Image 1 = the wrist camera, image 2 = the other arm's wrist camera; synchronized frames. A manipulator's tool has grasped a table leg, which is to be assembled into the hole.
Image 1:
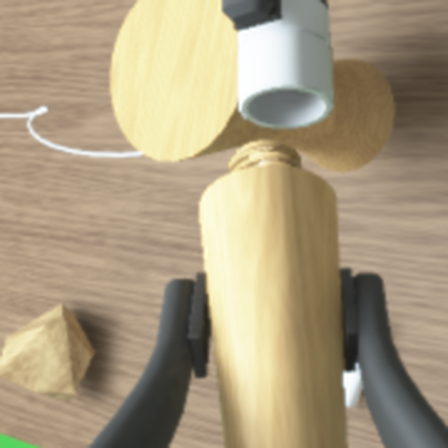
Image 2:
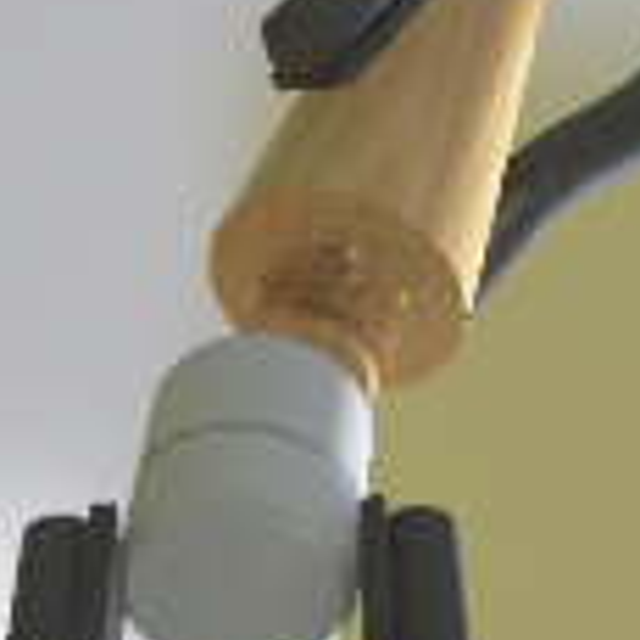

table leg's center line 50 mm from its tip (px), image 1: (281, 376)
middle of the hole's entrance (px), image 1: (286, 108)
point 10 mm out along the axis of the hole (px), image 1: (287, 150)
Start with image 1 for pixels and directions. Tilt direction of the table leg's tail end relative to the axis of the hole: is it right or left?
right
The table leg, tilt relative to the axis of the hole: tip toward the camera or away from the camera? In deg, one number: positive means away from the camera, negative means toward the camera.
15
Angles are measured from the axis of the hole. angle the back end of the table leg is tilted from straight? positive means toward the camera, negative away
+15°
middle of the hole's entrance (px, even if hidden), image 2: (261, 423)
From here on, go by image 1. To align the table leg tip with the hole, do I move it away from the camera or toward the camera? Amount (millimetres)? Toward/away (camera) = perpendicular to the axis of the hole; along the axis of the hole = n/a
away, 0.7 mm
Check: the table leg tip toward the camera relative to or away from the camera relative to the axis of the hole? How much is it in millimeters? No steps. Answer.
toward, 0.7 mm
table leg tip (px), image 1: (265, 162)
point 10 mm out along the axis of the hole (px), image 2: (271, 360)
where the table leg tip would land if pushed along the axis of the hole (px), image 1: (264, 107)
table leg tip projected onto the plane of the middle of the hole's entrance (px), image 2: (291, 456)
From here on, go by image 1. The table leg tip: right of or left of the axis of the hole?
left
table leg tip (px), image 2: (302, 374)
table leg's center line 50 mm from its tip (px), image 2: (424, 76)
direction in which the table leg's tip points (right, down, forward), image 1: [-0.10, -0.84, 0.54]
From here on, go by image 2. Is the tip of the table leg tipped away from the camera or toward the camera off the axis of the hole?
away
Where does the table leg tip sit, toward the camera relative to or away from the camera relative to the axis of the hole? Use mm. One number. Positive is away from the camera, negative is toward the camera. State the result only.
3.5
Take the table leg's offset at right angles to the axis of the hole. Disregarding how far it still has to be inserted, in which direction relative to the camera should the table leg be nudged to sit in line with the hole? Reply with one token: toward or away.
toward
